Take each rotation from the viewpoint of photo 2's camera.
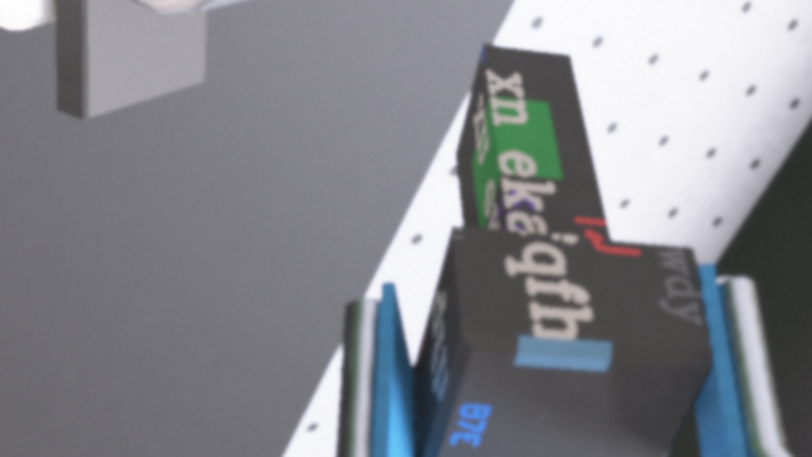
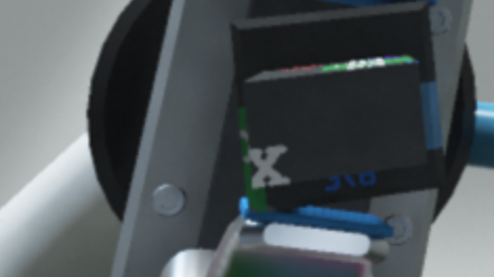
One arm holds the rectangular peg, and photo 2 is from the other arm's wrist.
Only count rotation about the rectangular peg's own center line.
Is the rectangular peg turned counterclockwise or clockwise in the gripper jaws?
counterclockwise
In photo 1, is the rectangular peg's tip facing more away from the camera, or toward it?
away
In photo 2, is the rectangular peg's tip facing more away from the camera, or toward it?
toward
